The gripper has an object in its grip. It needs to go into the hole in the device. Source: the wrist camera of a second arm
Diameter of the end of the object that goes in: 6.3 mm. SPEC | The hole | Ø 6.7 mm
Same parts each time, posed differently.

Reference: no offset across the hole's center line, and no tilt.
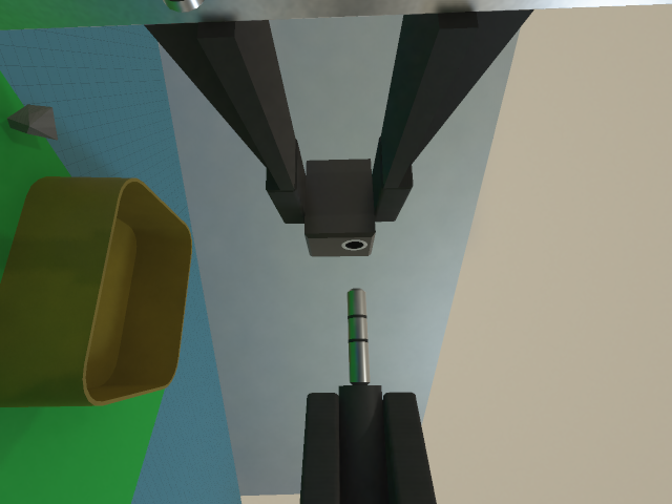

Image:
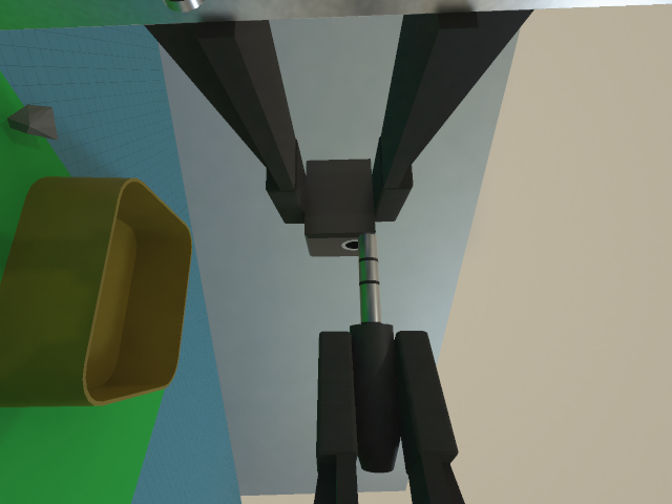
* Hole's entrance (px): (354, 245)
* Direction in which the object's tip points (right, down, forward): [0.00, -0.94, 0.35]

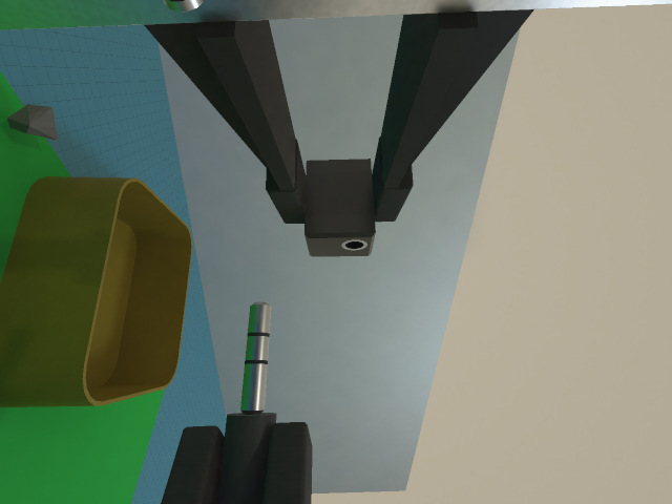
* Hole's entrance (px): (354, 245)
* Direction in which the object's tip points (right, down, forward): [-0.01, -0.92, 0.40]

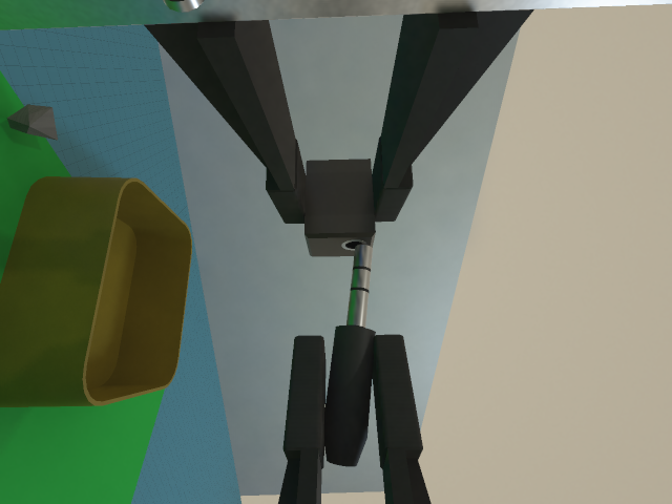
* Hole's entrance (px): (354, 245)
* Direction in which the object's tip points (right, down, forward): [0.13, -0.91, 0.40]

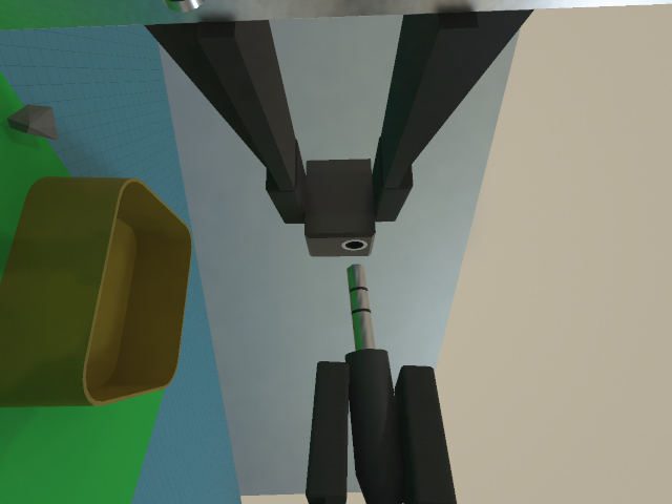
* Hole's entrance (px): (354, 245)
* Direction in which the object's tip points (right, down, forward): [-0.07, -0.85, 0.52]
